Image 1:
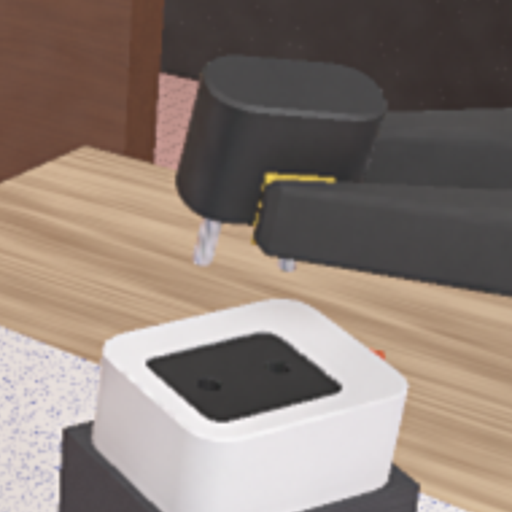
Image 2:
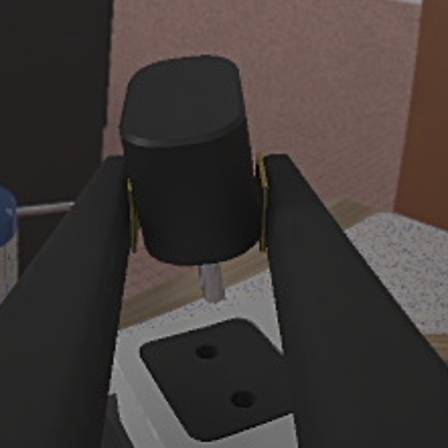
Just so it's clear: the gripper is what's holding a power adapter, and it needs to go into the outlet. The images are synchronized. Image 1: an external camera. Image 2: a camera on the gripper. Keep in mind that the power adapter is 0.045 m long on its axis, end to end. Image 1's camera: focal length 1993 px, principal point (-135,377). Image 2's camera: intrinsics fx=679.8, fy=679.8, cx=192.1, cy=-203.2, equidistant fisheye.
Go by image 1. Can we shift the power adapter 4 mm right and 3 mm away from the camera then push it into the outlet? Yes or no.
No. Tilt the power adapter's tail end 6° left and 5° away from the camera, pivoting on its tip. Roll it 23° counterclockwise, as seen from its tail end. Then make that move, and slide it straight in.

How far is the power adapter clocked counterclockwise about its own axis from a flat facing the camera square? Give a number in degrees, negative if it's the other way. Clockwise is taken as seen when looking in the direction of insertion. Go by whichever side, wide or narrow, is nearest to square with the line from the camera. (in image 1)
20
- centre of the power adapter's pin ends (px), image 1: (243,264)
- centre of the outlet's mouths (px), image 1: (243,375)
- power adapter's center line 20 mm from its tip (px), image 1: (265,187)
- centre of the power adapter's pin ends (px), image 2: (213,269)
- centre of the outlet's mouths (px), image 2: (224,374)
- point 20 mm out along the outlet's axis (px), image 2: (223,313)
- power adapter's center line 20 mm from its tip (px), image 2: (200,198)
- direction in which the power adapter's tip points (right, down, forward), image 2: [0.14, 0.99, 0.01]
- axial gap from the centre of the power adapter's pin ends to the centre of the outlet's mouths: 29 mm
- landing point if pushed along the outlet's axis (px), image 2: (216,362)
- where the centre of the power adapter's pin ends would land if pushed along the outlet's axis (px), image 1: (225,378)
